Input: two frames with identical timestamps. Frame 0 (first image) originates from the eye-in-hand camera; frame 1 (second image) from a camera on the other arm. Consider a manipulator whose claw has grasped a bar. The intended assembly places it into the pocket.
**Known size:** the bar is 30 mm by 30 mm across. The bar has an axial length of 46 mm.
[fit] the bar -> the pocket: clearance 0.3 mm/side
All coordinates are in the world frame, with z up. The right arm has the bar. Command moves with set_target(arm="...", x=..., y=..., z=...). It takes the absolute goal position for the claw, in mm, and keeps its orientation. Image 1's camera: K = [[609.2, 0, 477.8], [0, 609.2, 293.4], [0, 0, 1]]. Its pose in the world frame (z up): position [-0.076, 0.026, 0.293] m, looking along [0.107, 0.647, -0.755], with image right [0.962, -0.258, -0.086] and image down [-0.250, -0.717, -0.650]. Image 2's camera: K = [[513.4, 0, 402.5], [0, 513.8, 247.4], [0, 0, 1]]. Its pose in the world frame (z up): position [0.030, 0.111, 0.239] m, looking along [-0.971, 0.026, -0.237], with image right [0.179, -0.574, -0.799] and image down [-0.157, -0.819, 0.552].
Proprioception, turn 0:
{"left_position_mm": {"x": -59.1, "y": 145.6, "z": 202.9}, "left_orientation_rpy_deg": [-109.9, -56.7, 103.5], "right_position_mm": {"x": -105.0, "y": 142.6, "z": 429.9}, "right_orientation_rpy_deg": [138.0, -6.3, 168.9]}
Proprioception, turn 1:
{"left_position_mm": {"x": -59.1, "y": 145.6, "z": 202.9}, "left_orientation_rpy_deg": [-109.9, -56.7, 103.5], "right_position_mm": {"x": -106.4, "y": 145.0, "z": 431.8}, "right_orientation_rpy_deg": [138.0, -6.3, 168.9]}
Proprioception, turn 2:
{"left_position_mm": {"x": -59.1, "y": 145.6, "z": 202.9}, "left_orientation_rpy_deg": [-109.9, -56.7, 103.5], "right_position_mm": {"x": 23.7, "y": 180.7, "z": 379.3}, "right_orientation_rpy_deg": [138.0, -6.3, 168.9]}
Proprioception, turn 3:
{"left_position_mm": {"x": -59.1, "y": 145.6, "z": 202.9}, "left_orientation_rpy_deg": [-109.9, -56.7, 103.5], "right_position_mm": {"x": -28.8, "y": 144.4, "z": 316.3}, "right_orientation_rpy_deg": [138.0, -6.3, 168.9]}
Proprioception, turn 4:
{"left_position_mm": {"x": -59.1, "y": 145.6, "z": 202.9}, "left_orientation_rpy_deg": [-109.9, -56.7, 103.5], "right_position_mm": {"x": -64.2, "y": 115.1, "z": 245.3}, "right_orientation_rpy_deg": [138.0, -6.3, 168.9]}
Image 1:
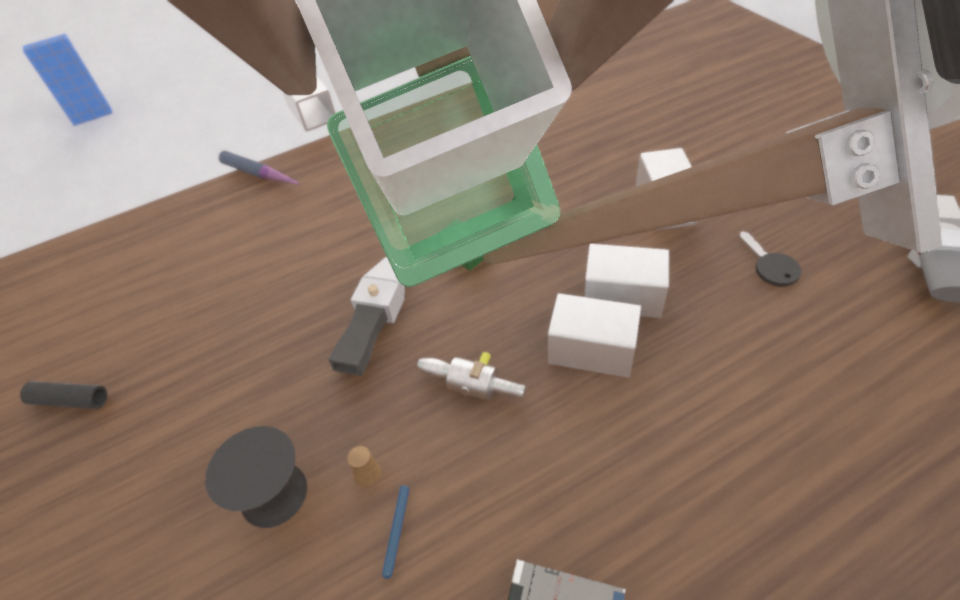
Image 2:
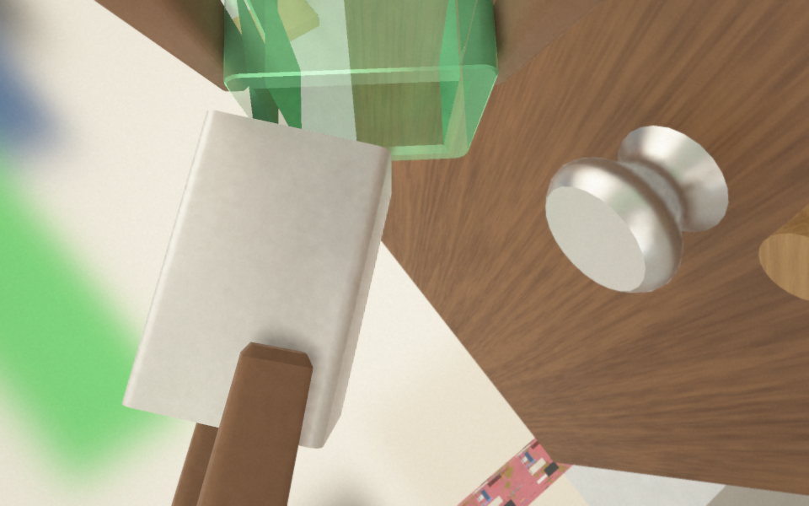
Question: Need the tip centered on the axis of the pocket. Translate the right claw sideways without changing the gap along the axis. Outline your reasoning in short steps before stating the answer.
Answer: Now at {"x": -64.2, "y": 115.1, "z": 245.3}
Move by {"x": 1.5, "y": -5.8, "z": -8.9}
x: -64.2 + 1.5 = -62.7
y: 115.1 - 5.8 = 109.3
z: 245.3 - 8.9 = 236.4
So: set_target(arm="right", x=-62.7, y=109.3, z=236.4)

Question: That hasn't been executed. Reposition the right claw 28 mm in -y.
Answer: set_target(arm="right", x=-64.2, y=87.1, z=245.3)
